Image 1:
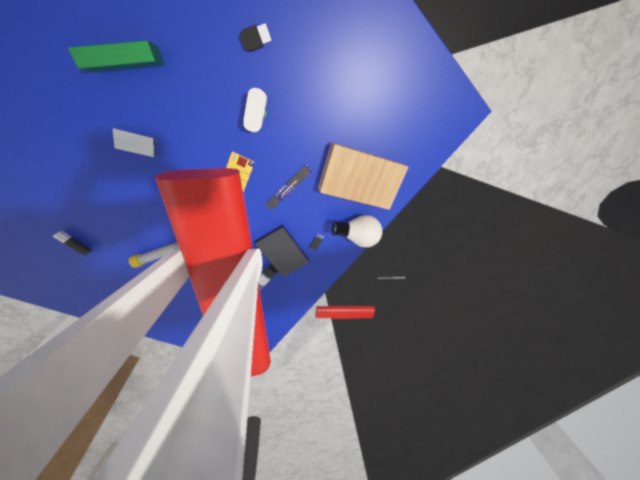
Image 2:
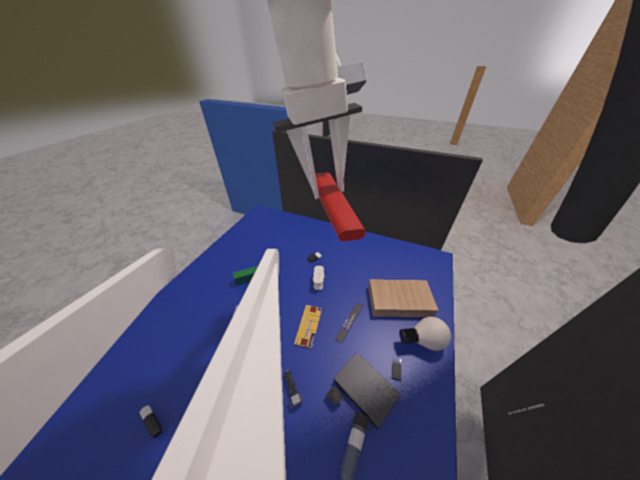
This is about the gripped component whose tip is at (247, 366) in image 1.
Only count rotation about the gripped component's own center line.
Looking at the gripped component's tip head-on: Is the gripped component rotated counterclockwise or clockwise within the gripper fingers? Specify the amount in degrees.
clockwise, 13°

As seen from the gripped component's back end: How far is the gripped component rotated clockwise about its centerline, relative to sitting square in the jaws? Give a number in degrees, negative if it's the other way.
-13

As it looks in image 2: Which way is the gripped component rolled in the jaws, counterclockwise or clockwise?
clockwise

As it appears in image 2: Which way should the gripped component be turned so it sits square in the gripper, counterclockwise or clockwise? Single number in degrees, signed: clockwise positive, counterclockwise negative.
-13

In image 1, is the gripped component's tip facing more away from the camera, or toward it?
away
